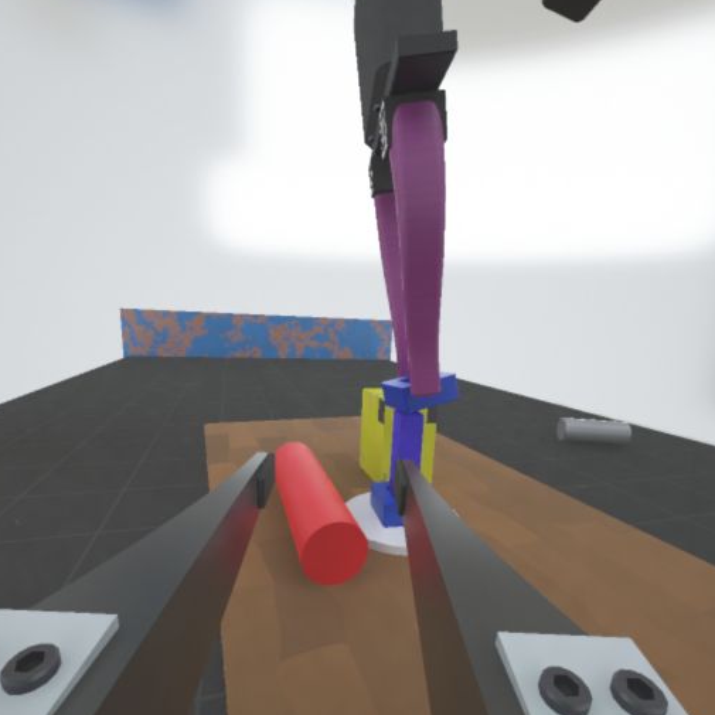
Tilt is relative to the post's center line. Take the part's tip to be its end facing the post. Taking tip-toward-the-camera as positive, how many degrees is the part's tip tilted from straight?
-3 degrees
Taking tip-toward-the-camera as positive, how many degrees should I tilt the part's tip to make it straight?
3 degrees
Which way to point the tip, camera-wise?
Toward the camera.
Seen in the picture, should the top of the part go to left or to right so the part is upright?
right
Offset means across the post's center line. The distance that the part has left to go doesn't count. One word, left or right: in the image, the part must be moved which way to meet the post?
left
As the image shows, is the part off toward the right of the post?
Yes
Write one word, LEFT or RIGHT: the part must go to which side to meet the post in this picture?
LEFT
